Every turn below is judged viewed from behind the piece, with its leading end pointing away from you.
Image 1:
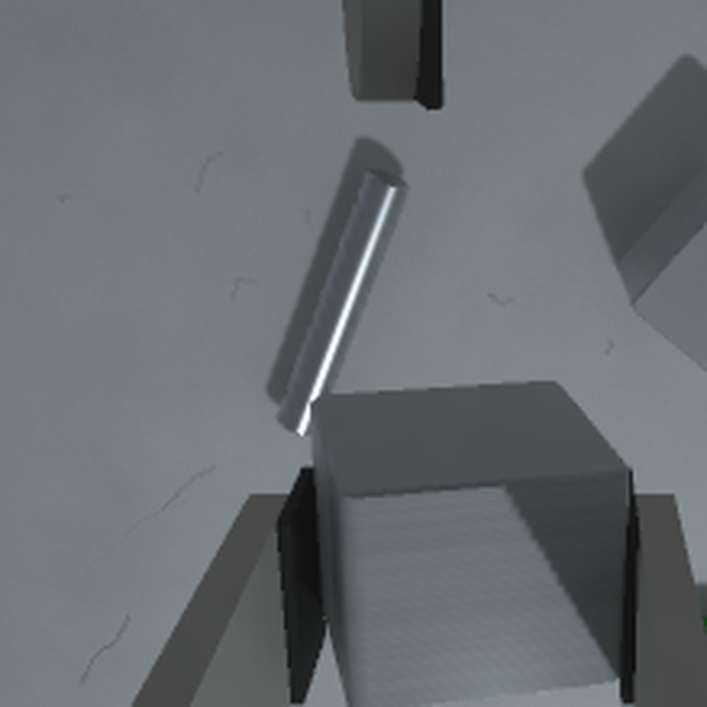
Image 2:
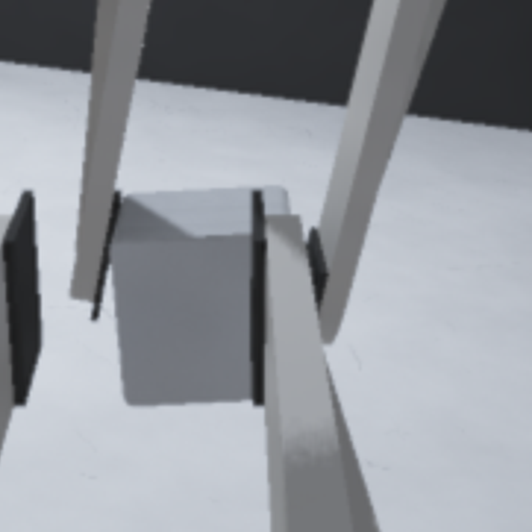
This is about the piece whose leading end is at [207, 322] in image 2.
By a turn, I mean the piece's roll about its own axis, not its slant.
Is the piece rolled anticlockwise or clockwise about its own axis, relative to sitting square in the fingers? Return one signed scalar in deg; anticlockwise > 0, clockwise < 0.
-15

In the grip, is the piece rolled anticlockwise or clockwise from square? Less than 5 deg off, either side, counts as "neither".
clockwise
